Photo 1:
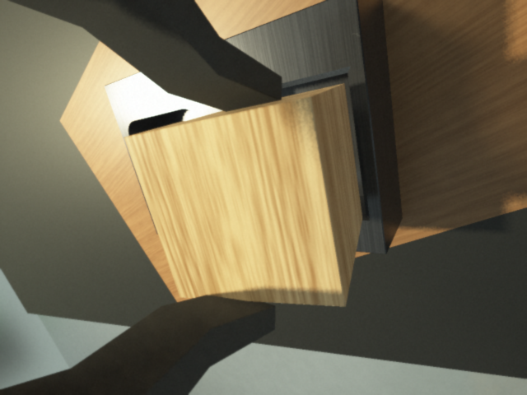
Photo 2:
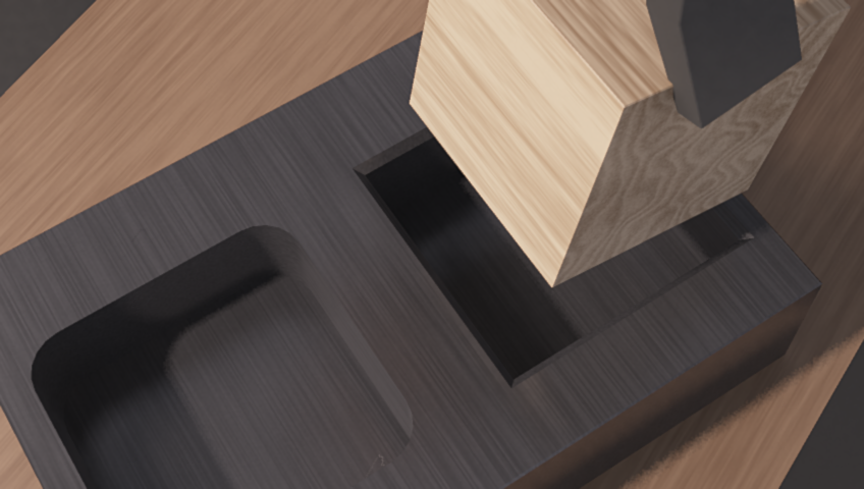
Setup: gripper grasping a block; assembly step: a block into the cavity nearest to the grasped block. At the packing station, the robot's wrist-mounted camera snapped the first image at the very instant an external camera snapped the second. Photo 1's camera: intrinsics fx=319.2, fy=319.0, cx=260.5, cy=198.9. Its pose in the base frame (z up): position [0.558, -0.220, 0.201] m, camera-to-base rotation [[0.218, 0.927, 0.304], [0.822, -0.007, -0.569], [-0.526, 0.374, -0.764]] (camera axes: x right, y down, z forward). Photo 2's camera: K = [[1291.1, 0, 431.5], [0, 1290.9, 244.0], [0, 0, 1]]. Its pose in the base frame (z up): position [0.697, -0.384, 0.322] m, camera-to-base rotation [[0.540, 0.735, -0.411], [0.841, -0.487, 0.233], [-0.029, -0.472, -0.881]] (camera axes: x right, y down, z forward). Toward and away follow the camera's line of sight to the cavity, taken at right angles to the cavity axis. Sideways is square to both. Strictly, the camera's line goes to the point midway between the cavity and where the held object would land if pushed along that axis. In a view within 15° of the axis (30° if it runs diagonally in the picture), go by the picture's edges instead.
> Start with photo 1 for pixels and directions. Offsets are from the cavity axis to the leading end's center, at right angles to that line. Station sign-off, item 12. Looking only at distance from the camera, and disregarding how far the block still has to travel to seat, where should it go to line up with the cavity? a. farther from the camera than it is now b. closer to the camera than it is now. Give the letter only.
a

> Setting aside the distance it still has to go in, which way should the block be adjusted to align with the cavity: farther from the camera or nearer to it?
Farther

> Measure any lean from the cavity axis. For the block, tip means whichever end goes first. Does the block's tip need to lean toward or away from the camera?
It needs to lean toward the camera.

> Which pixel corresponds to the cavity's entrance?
[291, 155]

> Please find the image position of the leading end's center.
[288, 163]

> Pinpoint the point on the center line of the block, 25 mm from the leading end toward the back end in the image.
[268, 183]

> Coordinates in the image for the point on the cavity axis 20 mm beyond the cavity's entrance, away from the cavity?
[269, 168]

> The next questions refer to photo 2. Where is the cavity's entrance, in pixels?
[549, 202]

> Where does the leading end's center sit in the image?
[578, 147]

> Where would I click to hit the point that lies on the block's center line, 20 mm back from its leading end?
[601, 84]

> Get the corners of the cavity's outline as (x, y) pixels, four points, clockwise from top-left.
[364, 170], [579, 50], [741, 235], [513, 376]

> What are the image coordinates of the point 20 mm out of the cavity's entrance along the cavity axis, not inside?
[554, 154]

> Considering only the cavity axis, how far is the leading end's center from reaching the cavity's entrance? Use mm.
16.0 mm

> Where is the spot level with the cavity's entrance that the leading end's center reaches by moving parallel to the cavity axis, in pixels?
[573, 185]

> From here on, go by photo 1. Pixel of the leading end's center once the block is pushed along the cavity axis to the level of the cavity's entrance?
[305, 153]

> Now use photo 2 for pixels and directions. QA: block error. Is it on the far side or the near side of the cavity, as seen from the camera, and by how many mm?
Far side, 4.9 mm

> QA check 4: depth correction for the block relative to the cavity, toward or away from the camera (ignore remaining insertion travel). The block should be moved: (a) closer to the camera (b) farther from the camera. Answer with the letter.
a
